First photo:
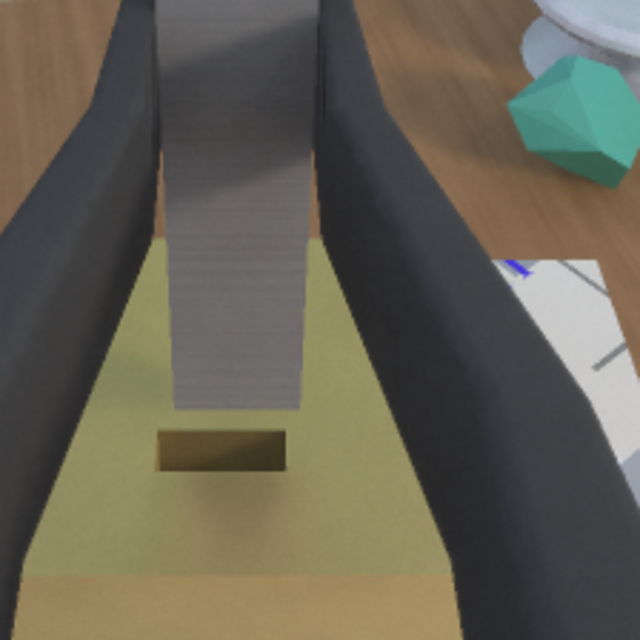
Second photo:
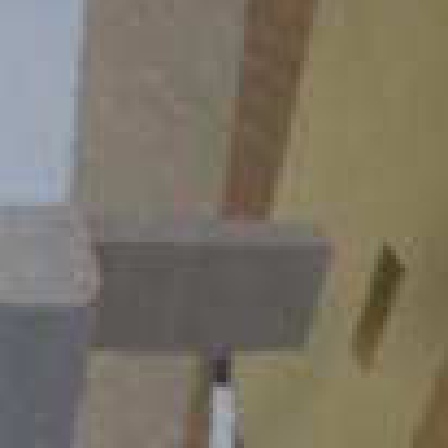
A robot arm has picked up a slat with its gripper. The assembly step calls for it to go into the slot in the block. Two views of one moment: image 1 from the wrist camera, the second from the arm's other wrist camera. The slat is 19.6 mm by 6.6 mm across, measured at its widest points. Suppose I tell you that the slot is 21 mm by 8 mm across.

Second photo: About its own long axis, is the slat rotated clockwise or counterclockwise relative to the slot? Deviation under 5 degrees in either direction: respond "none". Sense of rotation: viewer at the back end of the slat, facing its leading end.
none
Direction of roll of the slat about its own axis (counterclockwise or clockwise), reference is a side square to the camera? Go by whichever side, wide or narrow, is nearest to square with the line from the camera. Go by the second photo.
Clockwise
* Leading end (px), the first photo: (237, 393)
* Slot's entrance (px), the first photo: (220, 450)
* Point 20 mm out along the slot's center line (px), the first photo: (219, 366)
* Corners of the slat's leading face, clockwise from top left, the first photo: (175, 376), (298, 376), (300, 410), (174, 410)
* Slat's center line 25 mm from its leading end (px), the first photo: (237, 280)
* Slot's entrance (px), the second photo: (376, 310)
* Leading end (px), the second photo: (312, 288)
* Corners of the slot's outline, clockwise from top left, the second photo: (385, 239), (404, 269), (365, 379), (349, 347)
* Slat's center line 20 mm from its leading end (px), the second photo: (189, 286)
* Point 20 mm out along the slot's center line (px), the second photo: (259, 310)
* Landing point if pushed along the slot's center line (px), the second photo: (375, 288)
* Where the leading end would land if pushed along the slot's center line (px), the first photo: (237, 439)
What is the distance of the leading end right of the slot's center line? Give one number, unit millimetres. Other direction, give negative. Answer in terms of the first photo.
2.7
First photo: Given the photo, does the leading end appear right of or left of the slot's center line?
Right
